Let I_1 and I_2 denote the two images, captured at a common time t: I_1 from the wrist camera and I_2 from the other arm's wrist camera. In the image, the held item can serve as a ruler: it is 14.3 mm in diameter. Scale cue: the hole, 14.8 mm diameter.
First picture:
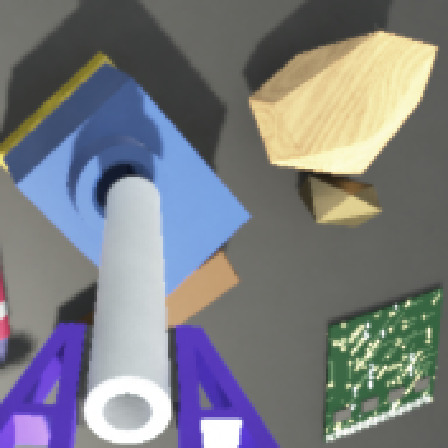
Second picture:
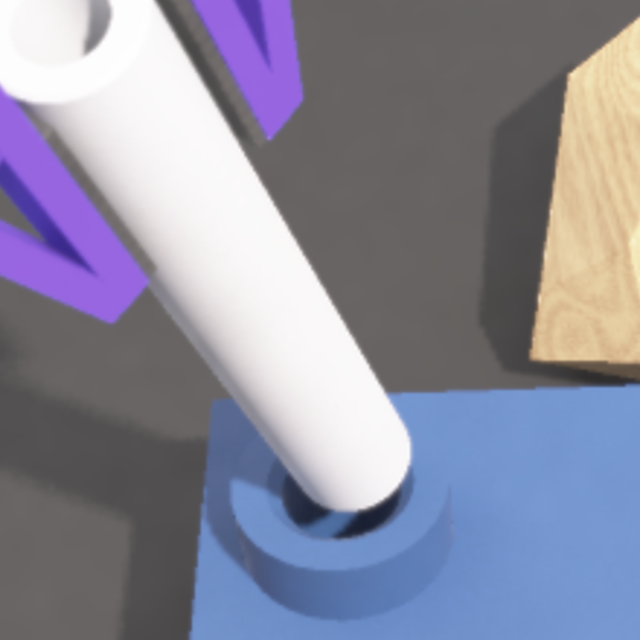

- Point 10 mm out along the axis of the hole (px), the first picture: (134, 203)
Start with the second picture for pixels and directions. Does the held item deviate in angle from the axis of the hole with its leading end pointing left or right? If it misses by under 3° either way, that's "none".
Right
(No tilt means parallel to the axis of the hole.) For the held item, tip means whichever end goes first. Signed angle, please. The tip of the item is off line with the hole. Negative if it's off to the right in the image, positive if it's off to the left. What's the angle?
-11°
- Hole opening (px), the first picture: (123, 191)
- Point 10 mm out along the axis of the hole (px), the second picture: (332, 430)
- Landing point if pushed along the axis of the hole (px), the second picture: (355, 481)
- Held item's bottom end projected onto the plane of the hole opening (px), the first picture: (127, 195)
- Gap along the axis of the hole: 4.9 mm
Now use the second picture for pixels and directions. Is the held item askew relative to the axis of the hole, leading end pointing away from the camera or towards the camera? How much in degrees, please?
15° away
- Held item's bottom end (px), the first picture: (133, 201)
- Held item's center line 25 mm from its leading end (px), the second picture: (293, 368)
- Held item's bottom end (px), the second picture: (352, 455)
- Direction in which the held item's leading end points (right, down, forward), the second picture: [0.12, 0.36, 0.92]
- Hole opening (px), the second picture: (340, 482)
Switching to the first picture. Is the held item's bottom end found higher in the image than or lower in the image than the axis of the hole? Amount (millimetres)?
1.3 mm lower
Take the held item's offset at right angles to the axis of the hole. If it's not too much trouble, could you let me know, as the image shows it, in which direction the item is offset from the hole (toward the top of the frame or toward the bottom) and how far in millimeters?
Toward the bottom of the frame, 1.3 mm
